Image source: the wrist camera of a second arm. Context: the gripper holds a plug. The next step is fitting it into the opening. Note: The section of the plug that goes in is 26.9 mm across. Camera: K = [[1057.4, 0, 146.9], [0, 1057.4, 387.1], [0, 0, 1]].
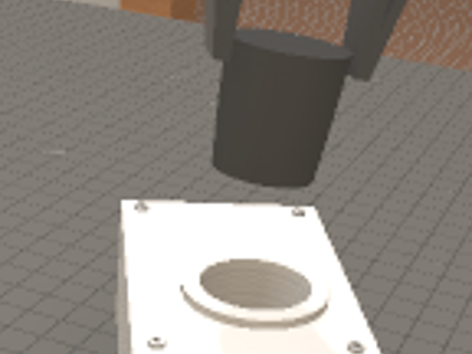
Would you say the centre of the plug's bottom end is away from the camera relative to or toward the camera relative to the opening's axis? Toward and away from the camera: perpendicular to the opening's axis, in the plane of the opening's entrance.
away

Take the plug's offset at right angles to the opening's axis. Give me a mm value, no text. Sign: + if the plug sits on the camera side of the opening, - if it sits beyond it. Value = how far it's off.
-6.5

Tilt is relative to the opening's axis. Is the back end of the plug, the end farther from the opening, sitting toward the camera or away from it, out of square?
Away from it

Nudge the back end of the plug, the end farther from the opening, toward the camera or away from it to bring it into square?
Toward the camera

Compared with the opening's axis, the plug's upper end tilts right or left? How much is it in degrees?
right, 5 degrees

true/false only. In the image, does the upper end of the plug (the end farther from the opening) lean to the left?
false

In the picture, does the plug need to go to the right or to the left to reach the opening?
It needs to go to the right.

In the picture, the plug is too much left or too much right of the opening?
Too much left
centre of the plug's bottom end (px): [262, 170]
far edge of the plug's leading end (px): [264, 157]
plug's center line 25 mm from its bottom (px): [285, 63]
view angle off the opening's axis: 64 degrees
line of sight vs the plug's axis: 74 degrees
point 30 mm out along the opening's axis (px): [270, 166]
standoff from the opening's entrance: 26.3 mm
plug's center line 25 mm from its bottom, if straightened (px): [275, 64]
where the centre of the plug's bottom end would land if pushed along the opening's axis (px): [250, 271]
